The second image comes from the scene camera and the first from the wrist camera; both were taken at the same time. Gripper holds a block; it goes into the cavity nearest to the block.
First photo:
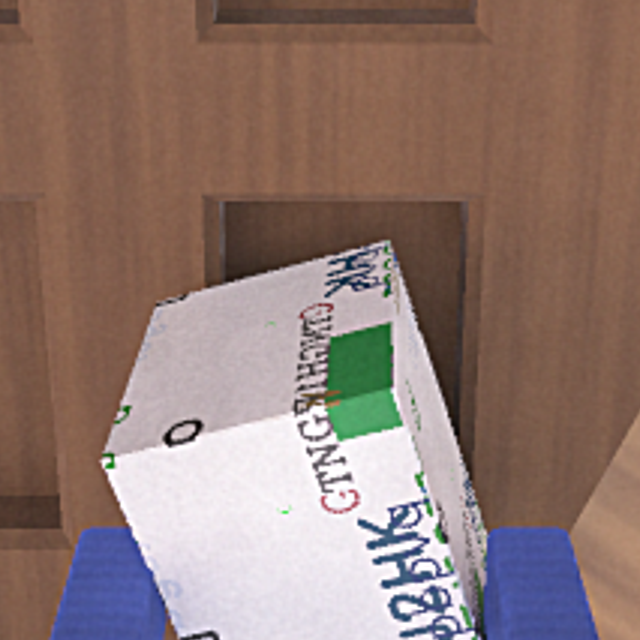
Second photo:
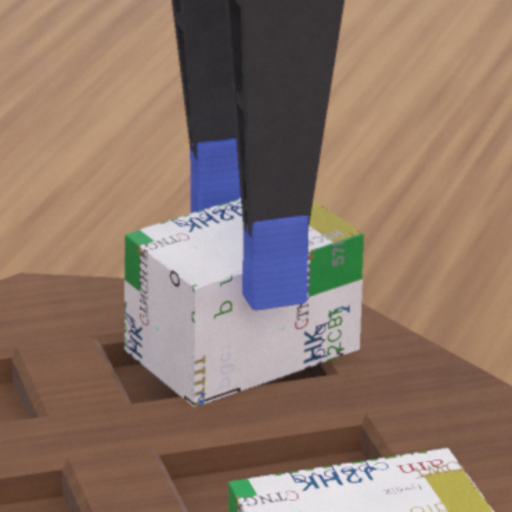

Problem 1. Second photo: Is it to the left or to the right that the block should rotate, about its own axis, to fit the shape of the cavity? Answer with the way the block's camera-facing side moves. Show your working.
Across its leading end, its midline runs from (158, 378) to (322, 323)
Matched to the cavity, that would run from (146, 363) to (336, 337)
So it's rolled about 18° to the right
Answer: left
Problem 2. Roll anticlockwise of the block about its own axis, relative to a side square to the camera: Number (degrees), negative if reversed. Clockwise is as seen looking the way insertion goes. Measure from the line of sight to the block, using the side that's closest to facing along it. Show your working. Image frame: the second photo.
Across its leading end, its midline runs from (158, 378) to (322, 323)
Square to the camera, that would run from (142, 348) to (341, 353)
So it's rolled about 35° anticlockwise
Answer: 35
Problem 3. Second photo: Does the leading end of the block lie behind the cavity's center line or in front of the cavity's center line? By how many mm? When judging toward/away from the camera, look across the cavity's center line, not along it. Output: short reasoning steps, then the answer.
The second photo: leading end at (241, 350), cavity at (213, 354)
The first photo: leading end at (330, 430), cavity at (342, 381)
Let g be the gap along the axis, d the offset away from the second photo's camera, and s the offset to the right in the second photo
s ≈ 7.6 mm
In the second photo it looks 1.1 mm out along the axis: 0.87 g + 0.49 d = 1.1
In the first photo it looks -1.9 mm across the axis (right is positive): 0.95 d - 0.32 s = -1.9
Solving: g = 0.9 mm, d = 0.6 mm
Answer: behind, 0.6 mm
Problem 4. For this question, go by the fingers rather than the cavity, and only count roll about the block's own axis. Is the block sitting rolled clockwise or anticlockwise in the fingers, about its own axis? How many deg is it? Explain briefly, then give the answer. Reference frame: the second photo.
Across its leading end, its midline runs from (158, 378) to (322, 323)
Square in the fingers, that would run from (146, 363) to (336, 337)
So it's rolled about 18° anticlockwise
Answer: anticlockwise, 18°
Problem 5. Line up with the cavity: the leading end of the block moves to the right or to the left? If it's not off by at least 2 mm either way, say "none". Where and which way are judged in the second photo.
left
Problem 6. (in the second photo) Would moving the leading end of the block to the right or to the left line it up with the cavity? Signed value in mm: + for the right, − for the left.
-7.6
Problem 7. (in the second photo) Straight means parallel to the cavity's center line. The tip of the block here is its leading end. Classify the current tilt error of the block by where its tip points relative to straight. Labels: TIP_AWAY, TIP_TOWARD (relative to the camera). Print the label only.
TIP_AWAY
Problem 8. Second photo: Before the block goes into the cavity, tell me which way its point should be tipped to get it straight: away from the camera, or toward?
Toward
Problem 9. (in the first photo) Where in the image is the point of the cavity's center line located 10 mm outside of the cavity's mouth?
(344, 423)
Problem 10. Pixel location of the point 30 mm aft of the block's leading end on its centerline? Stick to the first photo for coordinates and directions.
(322, 580)
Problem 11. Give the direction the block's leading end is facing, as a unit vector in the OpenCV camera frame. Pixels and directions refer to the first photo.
[0.04, -0.32, 0.95]
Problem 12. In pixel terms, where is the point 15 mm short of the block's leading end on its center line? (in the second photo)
(242, 302)
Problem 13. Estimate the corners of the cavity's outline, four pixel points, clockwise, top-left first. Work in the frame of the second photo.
(100, 338), (289, 312), (329, 371), (133, 399)
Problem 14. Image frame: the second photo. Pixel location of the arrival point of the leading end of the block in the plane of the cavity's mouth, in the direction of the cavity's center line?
(241, 354)
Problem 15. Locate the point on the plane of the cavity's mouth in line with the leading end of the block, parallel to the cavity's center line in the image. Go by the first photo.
(330, 426)
